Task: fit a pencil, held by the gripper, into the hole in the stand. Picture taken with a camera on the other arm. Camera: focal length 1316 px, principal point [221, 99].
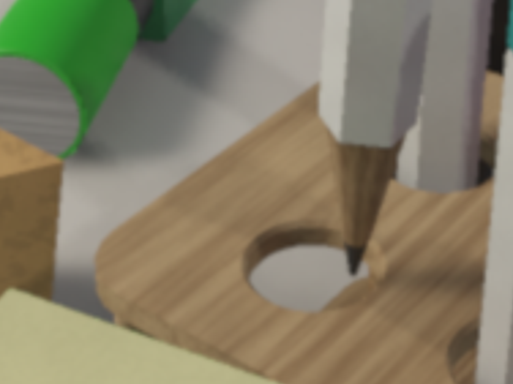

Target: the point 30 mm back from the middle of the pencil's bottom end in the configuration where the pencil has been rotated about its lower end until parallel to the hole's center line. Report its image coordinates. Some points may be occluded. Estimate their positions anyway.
[358, 48]

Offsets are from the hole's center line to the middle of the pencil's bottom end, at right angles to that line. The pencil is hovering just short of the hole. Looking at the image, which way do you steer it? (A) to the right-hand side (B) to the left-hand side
B

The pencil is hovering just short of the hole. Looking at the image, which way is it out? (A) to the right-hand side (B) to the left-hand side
A

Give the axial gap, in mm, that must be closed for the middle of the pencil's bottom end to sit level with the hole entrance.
0.8 mm

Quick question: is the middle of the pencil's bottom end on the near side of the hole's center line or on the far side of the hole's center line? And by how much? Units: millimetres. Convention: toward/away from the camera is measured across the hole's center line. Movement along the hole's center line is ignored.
Near side, 2.5 mm

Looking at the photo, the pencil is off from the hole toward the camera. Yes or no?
Yes

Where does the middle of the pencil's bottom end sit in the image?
[353, 273]

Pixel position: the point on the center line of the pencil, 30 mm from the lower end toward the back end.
[373, 61]

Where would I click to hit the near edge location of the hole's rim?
[311, 307]

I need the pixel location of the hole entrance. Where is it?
[313, 263]

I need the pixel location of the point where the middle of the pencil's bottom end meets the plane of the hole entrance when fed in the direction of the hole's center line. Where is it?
[352, 278]

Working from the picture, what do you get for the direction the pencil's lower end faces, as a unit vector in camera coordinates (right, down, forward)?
[-0.01, 0.80, 0.60]
